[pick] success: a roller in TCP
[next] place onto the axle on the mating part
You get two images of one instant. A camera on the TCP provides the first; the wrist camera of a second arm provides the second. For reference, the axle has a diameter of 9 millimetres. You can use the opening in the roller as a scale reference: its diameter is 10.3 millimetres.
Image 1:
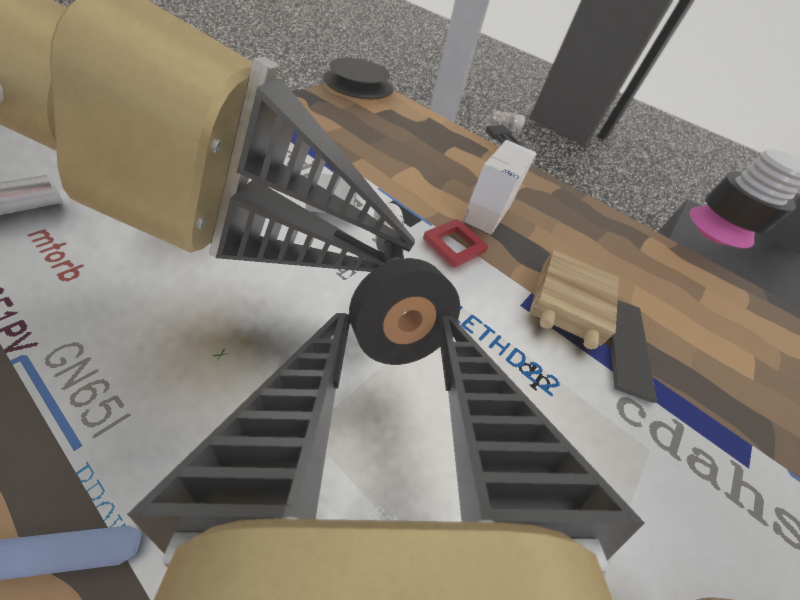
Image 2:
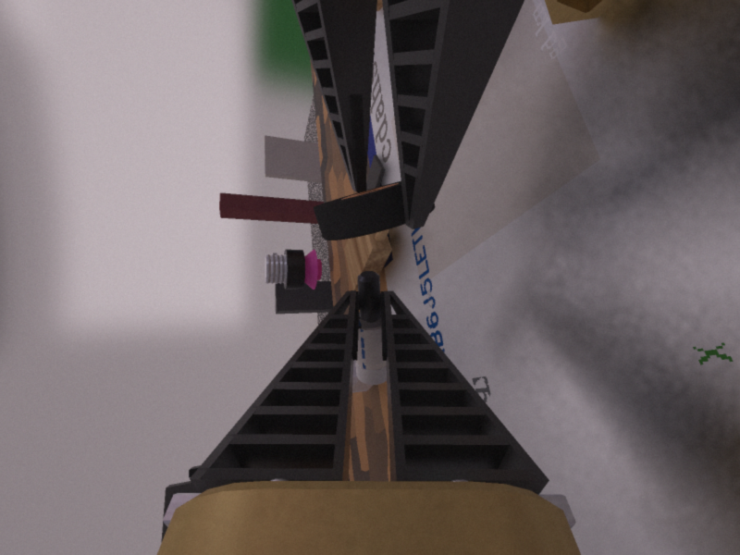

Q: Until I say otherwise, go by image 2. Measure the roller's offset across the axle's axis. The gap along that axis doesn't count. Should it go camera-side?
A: Yes.
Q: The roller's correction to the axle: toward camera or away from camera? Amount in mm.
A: Toward camera, 2.2 mm.
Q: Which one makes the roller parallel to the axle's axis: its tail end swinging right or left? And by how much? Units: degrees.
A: right, 12 deg
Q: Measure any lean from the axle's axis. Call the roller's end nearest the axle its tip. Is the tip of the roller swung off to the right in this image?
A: Yes.
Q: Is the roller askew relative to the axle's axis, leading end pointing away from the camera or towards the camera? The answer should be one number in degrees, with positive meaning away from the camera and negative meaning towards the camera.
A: -10
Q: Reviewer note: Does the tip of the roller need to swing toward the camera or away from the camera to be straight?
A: The tip needs to swing 10° away from the camera.
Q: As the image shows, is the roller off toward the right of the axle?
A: Yes
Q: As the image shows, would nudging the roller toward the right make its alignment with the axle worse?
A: Yes
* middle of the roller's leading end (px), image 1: (399, 305)
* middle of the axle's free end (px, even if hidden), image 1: (395, 267)
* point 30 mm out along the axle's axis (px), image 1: (402, 311)
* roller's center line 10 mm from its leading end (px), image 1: (408, 318)
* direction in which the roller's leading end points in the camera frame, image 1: [-0.34, -0.50, 0.80]
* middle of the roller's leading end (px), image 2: (378, 223)
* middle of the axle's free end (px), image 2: (368, 274)
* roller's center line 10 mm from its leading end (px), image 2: (371, 196)
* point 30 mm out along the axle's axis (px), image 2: (364, 198)
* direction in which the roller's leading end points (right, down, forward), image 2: [0.26, 0.92, 0.28]
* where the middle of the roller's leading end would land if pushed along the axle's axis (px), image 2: (380, 271)
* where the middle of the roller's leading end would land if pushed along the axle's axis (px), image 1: (395, 277)
